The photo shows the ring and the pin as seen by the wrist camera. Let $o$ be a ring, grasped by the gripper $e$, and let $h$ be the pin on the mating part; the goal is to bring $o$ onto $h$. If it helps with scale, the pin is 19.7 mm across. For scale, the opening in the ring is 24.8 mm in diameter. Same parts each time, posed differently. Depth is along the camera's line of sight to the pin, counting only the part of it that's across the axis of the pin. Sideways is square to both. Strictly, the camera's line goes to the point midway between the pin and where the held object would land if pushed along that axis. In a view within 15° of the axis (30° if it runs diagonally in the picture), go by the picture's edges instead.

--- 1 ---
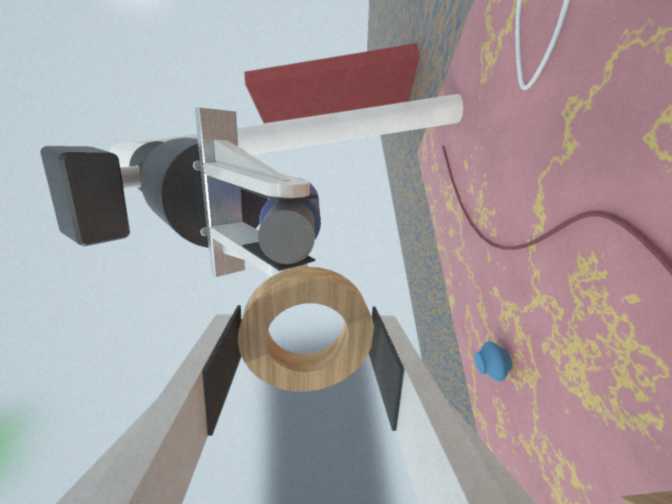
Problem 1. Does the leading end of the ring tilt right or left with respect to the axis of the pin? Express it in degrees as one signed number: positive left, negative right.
4.0
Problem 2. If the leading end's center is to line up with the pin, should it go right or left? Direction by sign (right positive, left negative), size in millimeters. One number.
-9.9
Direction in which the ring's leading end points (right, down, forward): [-0.14, -0.36, 0.92]

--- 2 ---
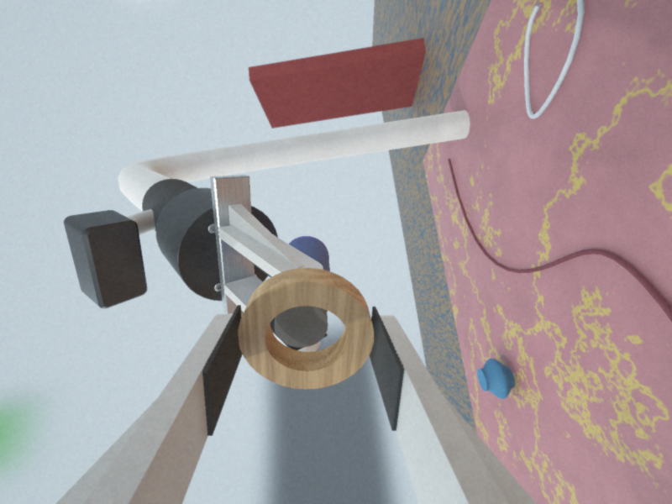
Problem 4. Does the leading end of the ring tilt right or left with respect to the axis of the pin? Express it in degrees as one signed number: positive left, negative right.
-1.0
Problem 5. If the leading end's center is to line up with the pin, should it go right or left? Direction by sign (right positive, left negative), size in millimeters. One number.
-2.3
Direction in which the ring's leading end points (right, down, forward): [-0.04, -0.41, 0.91]

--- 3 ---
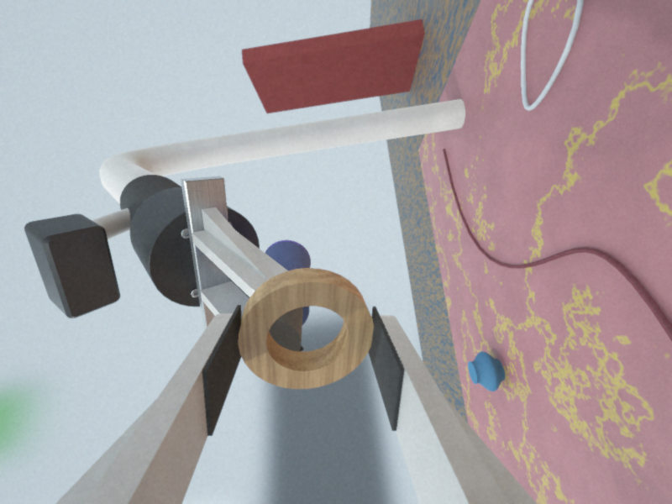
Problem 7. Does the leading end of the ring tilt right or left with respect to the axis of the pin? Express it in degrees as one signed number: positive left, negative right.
5.2
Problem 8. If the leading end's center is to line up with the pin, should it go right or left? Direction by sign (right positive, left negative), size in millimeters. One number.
-10.4
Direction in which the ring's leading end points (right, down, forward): [-0.16, -0.42, 0.89]

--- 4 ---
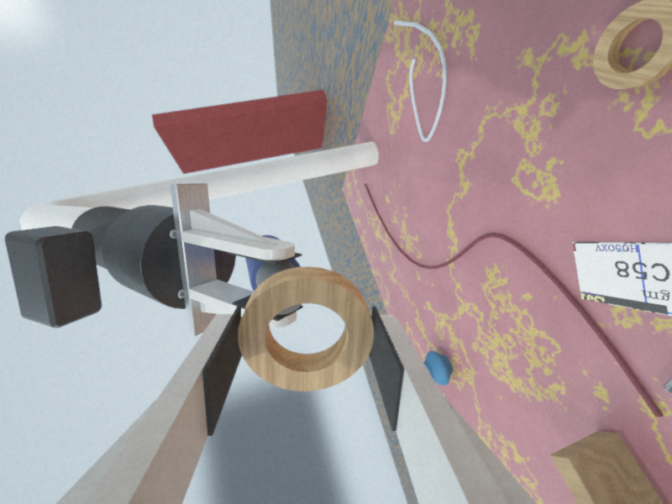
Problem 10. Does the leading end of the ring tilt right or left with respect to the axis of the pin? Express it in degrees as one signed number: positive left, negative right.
-16.1
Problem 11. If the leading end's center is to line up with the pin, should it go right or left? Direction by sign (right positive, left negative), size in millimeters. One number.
-3.0
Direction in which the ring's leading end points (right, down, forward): [-0.07, -0.36, 0.93]

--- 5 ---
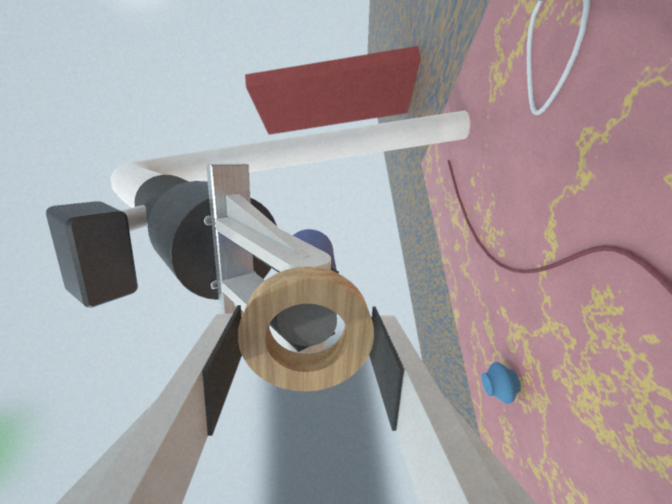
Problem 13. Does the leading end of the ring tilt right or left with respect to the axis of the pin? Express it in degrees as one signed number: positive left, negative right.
0.0
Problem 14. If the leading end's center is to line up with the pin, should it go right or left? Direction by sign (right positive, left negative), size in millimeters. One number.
0.0
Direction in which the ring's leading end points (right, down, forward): [-0.07, -0.36, 0.93]
